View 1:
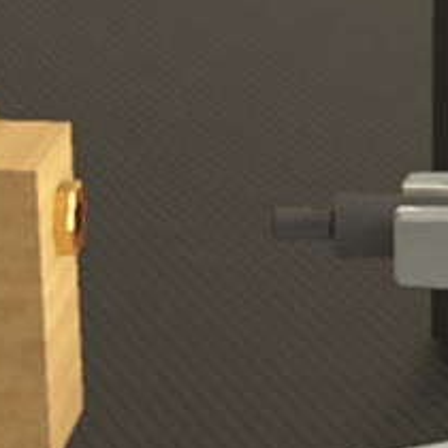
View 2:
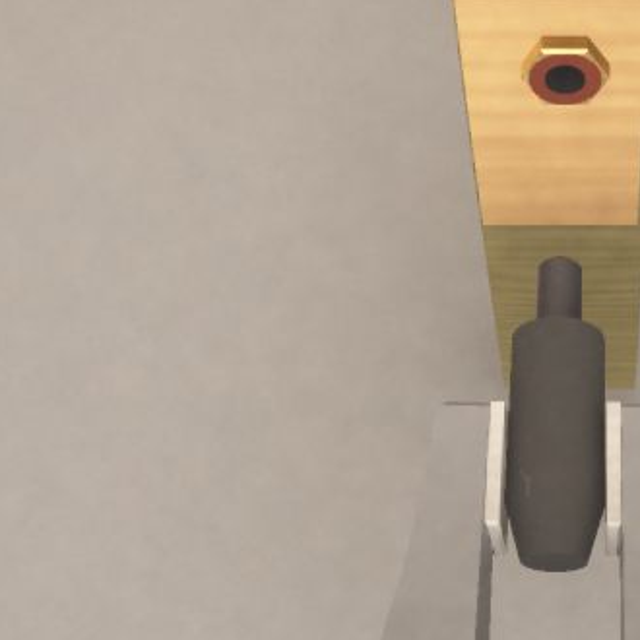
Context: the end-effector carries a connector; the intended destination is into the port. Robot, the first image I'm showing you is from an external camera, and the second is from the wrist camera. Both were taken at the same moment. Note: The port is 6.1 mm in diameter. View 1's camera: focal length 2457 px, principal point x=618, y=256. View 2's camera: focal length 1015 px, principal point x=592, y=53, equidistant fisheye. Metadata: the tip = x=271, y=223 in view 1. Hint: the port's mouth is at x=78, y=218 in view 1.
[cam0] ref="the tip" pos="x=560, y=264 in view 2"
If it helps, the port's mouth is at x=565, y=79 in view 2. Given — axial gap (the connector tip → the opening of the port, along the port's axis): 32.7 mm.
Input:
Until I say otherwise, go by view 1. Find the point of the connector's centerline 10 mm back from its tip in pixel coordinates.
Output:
x=330, y=225
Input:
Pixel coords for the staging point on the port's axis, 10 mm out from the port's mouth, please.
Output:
x=137, y=219
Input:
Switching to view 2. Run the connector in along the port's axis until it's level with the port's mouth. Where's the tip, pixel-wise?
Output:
x=564, y=79
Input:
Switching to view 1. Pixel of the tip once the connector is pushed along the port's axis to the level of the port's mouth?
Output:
x=78, y=219
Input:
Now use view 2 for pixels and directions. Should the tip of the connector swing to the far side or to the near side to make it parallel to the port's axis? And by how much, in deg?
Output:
0°
